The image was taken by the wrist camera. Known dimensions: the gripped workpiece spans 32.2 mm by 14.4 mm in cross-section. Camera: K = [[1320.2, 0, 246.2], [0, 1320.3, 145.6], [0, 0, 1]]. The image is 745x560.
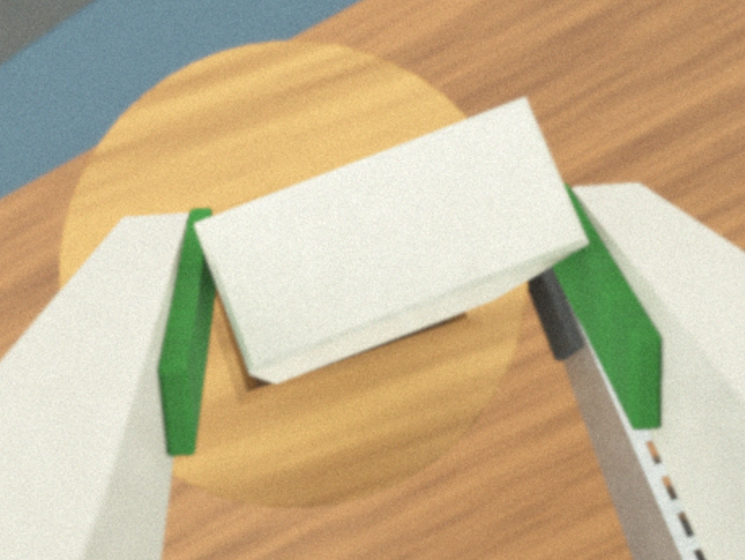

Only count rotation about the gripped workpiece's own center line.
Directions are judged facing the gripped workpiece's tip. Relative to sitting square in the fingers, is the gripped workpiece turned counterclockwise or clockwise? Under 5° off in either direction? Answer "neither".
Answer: clockwise
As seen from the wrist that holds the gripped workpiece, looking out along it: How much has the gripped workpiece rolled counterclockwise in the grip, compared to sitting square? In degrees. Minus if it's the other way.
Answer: 17.3
